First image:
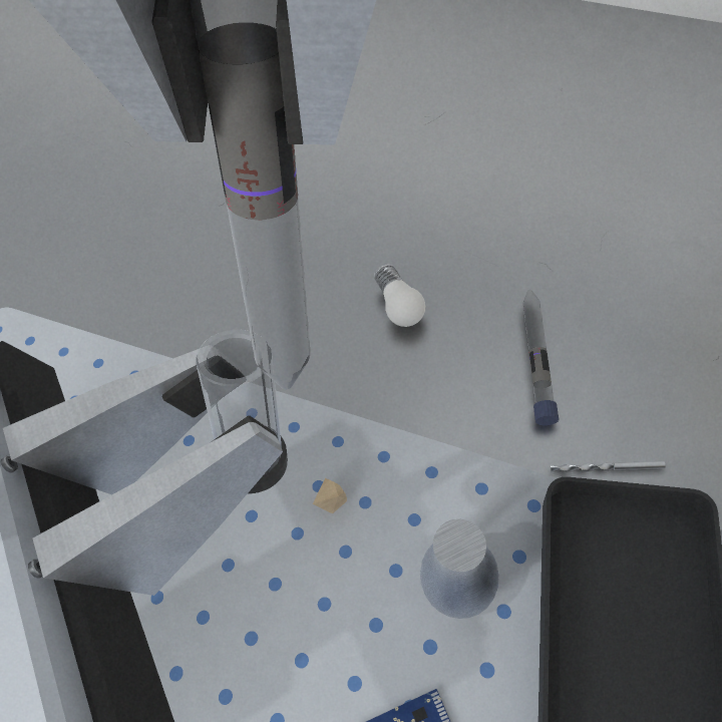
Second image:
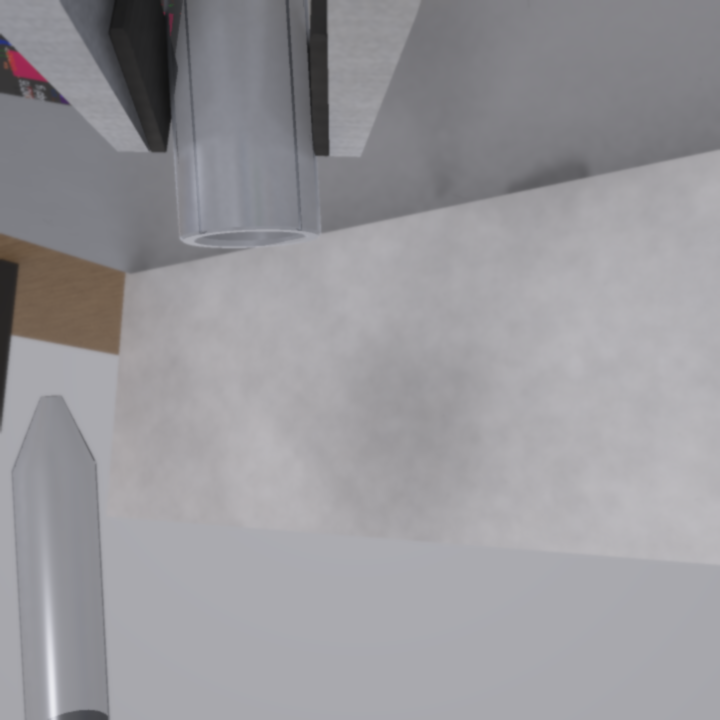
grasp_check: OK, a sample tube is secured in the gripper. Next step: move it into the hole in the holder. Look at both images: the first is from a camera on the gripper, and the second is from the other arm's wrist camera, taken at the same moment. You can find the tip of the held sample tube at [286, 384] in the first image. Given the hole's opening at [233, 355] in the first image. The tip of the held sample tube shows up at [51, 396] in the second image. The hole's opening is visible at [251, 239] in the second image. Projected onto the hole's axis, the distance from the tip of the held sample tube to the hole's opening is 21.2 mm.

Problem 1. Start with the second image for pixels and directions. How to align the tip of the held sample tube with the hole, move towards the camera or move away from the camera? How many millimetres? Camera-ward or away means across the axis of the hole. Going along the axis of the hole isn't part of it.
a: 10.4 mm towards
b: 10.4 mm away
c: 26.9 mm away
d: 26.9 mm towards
a

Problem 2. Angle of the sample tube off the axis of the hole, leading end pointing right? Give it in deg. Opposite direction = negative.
1.1

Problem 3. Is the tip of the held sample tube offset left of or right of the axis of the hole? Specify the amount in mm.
29.5 mm left

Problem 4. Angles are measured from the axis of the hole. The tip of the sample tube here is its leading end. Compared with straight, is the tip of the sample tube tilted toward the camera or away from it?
The tip is tilted 1.7° away from the camera.

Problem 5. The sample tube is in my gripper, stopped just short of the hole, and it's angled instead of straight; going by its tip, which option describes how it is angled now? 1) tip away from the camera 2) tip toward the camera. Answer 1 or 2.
1
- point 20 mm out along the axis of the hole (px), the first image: [224, 302]
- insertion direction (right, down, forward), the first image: [-0.03, 0.65, 0.76]
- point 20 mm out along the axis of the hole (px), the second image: [260, 377]
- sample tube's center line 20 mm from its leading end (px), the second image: [58, 530]
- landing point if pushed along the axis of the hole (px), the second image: [39, 252]
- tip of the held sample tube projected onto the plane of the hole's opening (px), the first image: [291, 438]
